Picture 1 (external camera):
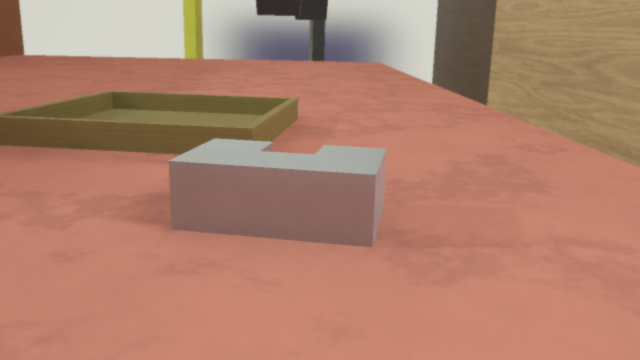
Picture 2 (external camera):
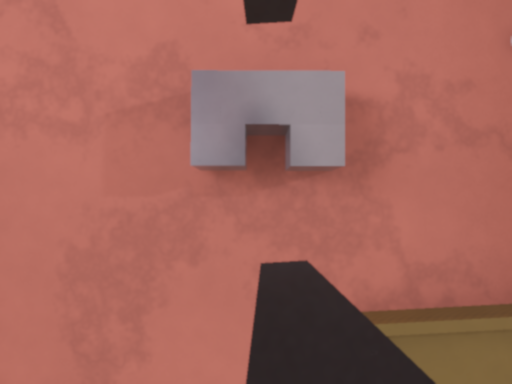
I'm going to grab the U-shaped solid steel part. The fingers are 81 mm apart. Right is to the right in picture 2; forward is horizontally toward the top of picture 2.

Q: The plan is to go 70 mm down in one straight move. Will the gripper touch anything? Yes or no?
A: Yes
